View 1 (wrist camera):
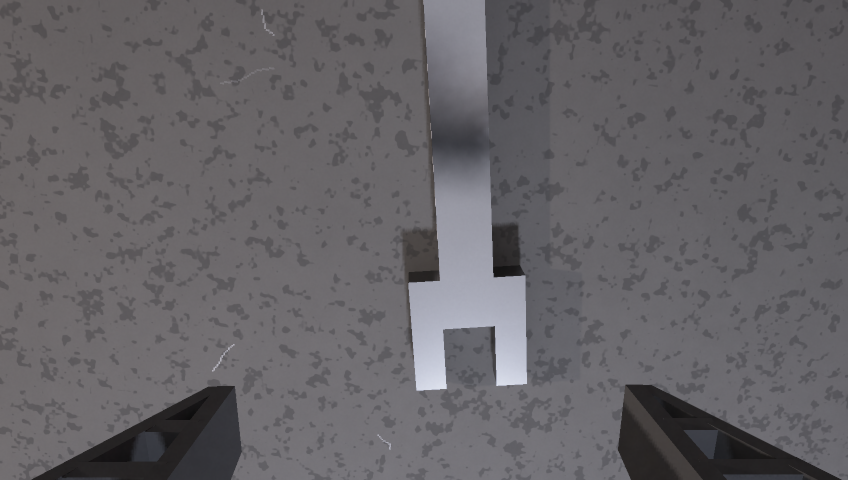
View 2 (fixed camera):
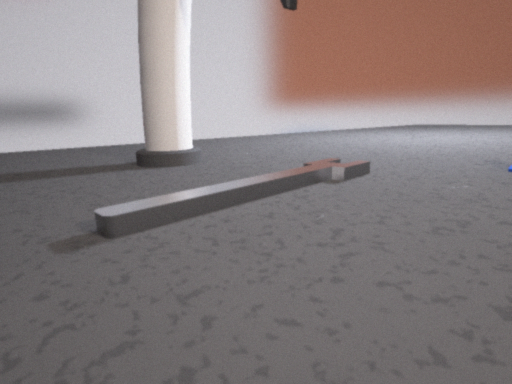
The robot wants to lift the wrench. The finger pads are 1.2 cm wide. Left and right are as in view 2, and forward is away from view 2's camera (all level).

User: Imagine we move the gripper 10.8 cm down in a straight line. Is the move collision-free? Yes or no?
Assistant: Yes
